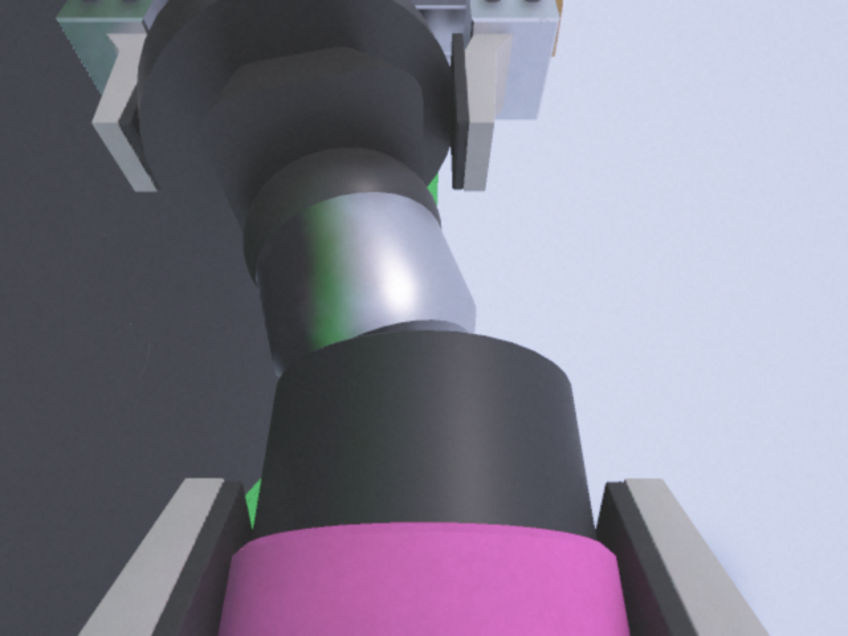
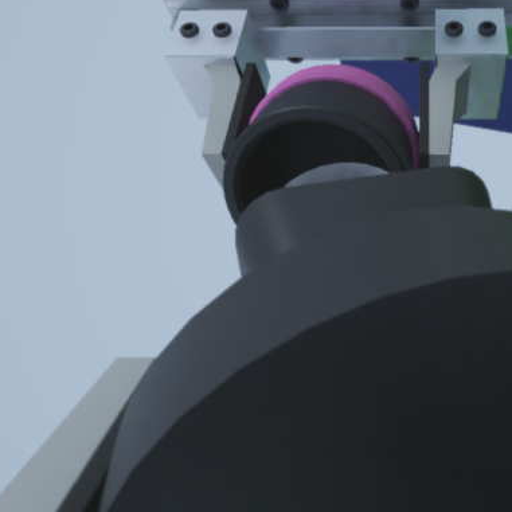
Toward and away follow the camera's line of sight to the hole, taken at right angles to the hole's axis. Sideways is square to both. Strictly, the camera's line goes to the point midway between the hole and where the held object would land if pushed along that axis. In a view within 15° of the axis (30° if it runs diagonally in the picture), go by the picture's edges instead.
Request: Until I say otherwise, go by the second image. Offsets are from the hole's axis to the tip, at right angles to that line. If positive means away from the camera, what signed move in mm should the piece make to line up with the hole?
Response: -1.3 mm
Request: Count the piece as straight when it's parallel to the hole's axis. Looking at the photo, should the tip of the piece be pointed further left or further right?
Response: It should be pointed further right.
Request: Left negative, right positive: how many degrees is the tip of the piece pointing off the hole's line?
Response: -17°
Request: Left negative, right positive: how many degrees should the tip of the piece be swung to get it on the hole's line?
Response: 17°
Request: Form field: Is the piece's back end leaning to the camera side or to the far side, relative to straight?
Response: The back end leans 8° to the camera side.
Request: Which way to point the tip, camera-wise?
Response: Toward the camera.
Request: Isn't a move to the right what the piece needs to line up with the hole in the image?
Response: No
